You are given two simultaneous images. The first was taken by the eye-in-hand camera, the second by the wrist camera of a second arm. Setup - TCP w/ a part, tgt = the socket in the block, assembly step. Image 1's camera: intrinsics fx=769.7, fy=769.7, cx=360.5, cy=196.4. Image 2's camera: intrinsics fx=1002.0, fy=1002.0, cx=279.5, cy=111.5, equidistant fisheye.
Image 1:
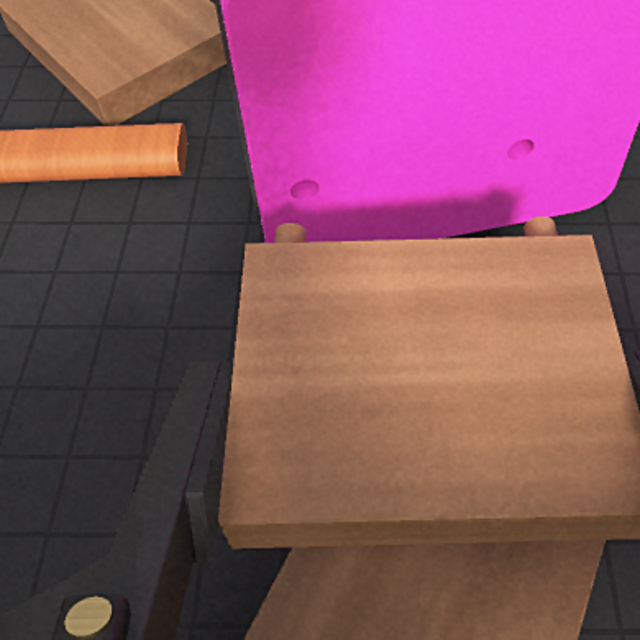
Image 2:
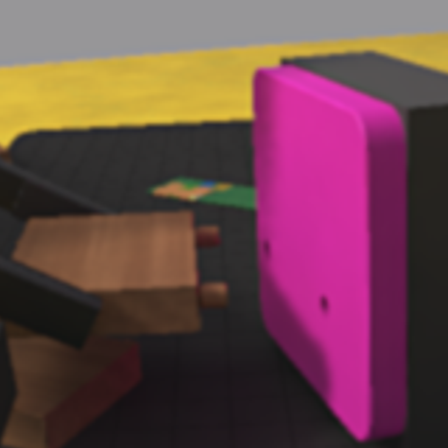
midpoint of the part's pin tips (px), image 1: (414, 226)
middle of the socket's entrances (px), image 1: (415, 169)
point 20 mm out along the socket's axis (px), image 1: (442, 243)
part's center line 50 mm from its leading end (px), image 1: (436, 490)
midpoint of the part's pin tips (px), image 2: (222, 263)
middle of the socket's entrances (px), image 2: (294, 276)
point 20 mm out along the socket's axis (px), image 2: (222, 287)
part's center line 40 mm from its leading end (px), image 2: (74, 270)
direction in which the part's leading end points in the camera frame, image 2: [0.99, -0.05, 0.10]
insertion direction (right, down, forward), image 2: [0.95, -0.09, 0.30]
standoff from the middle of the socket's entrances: 18.2 mm
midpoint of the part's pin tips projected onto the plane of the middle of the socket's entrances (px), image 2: (287, 254)
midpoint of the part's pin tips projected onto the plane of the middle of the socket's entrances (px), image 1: (390, 159)
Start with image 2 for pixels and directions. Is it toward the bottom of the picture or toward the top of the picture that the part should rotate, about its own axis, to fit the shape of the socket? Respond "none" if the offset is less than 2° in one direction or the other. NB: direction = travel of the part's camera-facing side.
none
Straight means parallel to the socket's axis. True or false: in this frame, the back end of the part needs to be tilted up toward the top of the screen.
False
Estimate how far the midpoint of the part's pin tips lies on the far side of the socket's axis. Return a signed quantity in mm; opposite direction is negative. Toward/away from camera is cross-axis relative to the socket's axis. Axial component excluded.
3.3
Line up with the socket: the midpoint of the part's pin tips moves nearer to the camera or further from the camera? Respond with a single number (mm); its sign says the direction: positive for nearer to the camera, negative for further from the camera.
3.3
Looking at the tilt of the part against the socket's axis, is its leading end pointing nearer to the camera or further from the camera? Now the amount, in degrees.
nearer, 11°
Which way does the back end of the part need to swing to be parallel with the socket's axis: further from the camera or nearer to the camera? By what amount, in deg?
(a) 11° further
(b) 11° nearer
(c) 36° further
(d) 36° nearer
b
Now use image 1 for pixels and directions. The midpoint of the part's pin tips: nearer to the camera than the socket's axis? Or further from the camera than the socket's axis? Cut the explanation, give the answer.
nearer
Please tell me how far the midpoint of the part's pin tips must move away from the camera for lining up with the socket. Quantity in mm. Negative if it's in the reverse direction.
5.8
